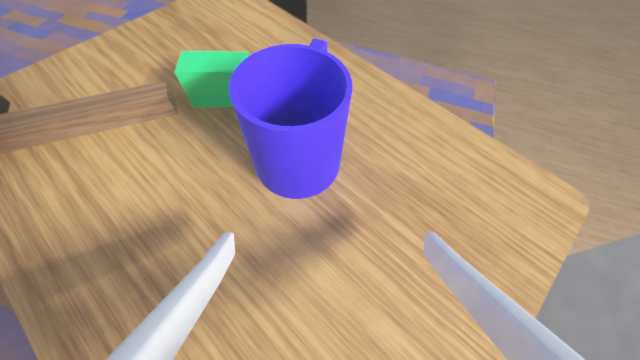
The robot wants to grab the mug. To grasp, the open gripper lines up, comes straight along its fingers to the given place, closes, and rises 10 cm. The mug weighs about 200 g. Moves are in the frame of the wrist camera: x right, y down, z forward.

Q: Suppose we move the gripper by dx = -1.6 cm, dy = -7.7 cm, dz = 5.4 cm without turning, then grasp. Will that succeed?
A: Yes.
